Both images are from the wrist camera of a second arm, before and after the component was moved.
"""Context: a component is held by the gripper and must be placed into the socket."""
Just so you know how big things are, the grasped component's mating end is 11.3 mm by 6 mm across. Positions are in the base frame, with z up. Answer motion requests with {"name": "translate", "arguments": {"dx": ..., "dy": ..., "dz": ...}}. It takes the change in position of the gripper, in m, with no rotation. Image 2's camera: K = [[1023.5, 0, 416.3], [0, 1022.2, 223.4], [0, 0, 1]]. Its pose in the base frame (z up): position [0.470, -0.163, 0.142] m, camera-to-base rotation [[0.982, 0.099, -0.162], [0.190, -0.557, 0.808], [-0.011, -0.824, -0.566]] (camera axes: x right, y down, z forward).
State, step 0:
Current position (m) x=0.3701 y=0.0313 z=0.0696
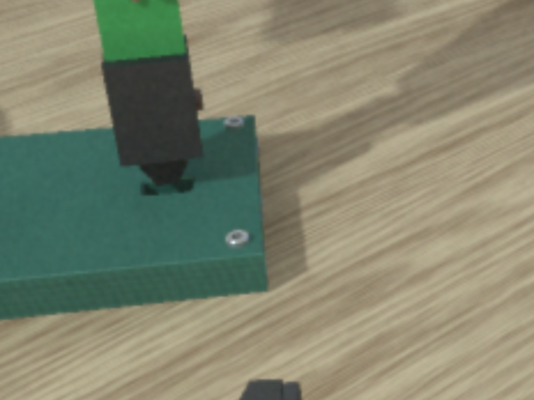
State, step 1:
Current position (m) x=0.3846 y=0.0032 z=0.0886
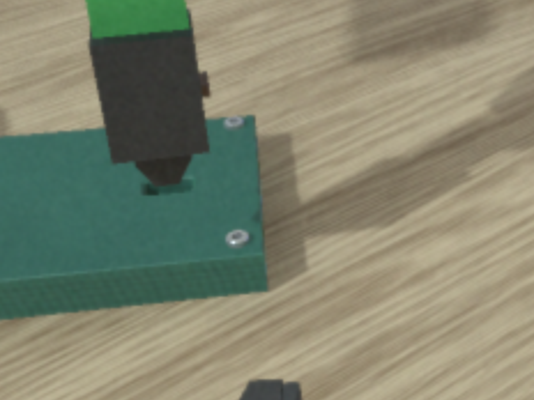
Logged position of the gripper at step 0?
x=0.3701 y=0.0313 z=0.0696
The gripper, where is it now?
x=0.3846 y=0.0032 z=0.0886
